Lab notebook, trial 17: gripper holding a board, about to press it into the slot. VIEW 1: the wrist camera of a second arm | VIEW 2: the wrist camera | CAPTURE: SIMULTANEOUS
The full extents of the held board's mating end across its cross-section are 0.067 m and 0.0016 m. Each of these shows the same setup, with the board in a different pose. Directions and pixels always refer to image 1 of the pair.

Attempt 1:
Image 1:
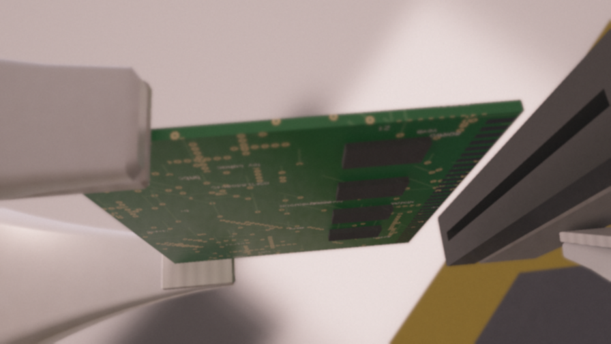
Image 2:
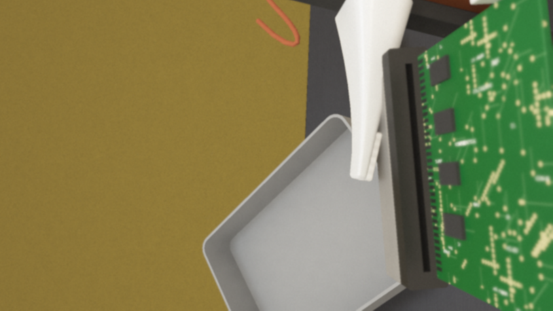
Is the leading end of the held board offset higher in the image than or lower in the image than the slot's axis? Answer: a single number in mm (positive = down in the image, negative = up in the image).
0.0
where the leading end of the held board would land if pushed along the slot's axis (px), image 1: x=498, y=192
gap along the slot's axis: 9.7 mm

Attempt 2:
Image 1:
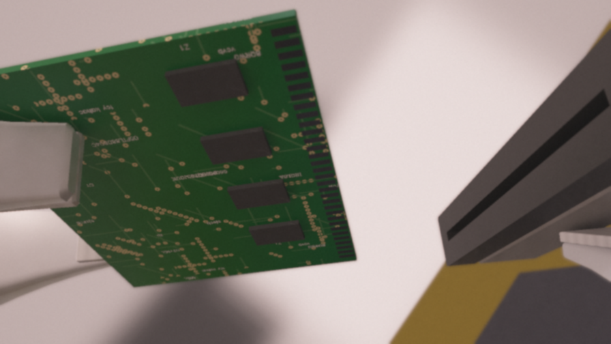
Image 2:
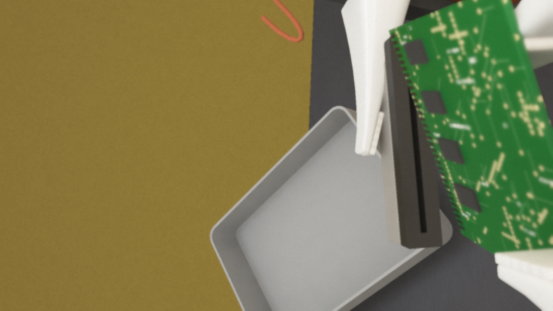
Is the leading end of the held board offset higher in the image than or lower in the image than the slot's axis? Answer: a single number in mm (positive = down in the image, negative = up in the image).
-6.7
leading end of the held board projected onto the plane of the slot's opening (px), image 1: x=489, y=156
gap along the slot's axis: 29.1 mm

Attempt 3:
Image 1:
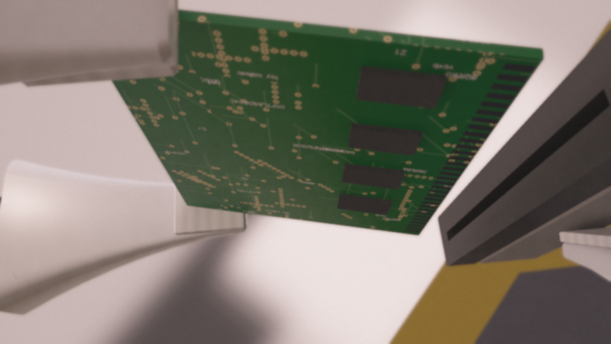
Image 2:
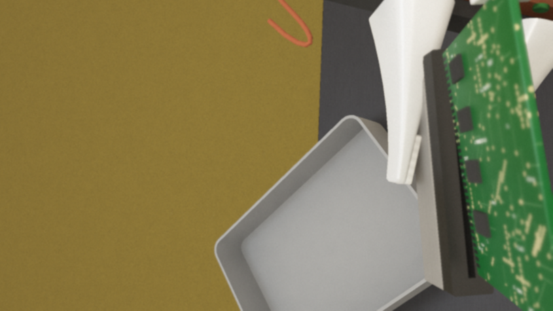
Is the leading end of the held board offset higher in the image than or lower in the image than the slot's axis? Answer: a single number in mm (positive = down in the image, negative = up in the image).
-3.7
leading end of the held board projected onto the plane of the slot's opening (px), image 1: x=499, y=171
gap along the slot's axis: 7.2 mm

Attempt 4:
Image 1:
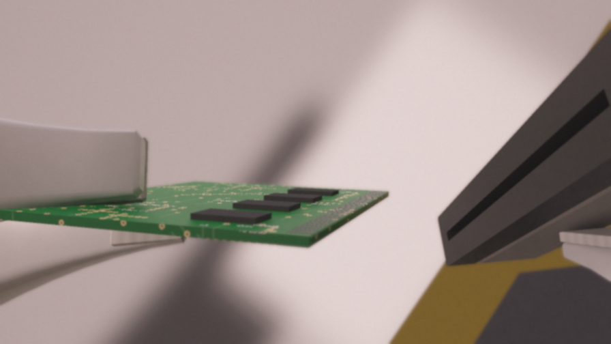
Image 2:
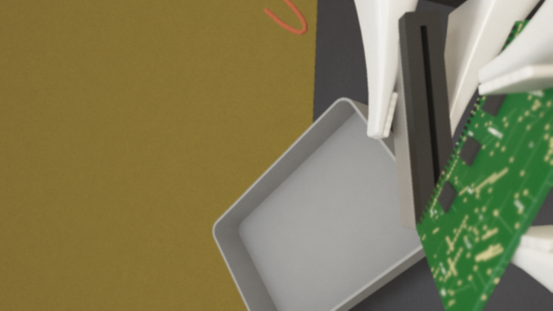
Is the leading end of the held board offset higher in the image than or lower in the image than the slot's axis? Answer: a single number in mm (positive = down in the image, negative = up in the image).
+1.2
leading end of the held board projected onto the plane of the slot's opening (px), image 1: x=484, y=199
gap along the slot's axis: 24.0 mm

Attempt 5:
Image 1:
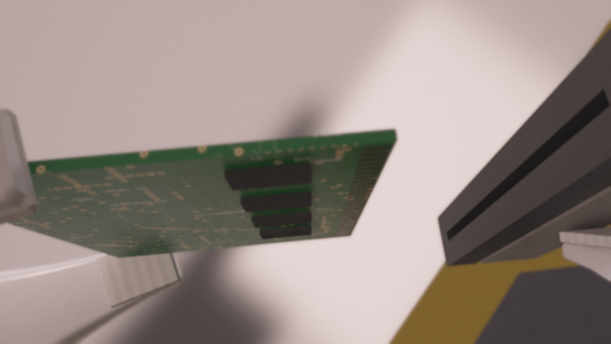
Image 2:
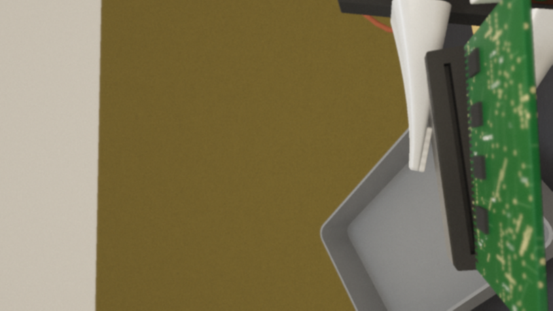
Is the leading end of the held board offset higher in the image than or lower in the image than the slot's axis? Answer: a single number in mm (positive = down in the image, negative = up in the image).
-0.2
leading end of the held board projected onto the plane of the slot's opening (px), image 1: x=498, y=190
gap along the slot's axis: 24.4 mm

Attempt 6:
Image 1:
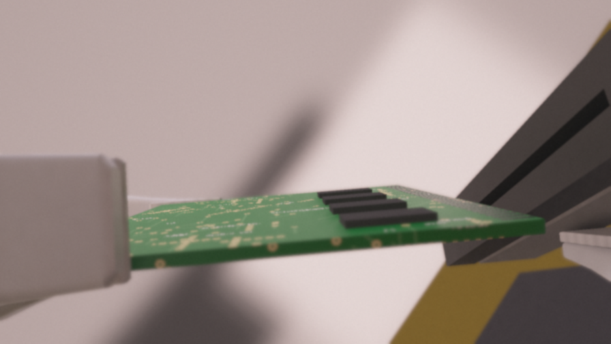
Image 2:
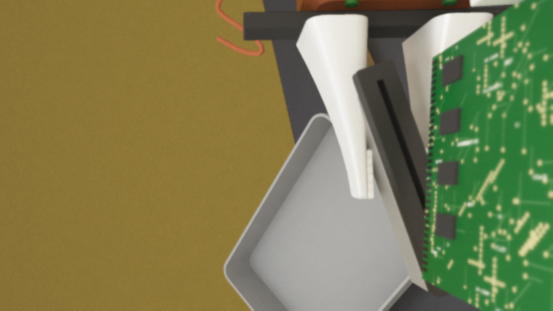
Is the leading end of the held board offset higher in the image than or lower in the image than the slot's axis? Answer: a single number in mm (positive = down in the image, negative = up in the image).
+0.5
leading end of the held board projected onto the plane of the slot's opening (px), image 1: x=506, y=194
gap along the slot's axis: 11.3 mm
